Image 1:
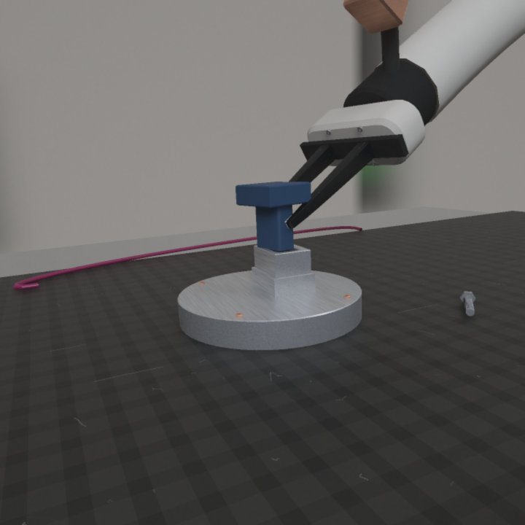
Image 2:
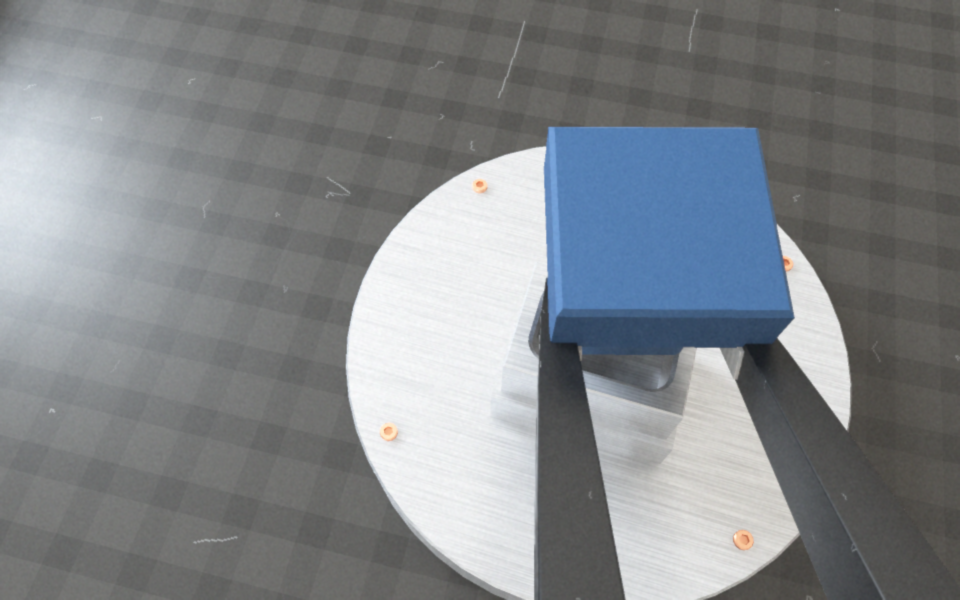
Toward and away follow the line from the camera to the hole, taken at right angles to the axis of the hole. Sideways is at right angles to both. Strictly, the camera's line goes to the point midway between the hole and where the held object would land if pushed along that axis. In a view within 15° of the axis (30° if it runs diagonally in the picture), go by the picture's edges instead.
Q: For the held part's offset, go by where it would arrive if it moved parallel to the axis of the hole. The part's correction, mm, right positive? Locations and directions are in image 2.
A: -2 mm
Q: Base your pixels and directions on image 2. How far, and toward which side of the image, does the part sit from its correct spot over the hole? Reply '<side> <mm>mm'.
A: right 2mm
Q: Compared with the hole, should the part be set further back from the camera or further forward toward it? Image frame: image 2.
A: Further forward
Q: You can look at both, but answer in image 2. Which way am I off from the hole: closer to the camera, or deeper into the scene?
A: Deeper into the scene.
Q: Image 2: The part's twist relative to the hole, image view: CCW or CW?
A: CCW
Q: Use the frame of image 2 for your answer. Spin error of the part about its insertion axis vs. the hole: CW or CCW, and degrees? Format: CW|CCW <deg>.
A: CCW 17
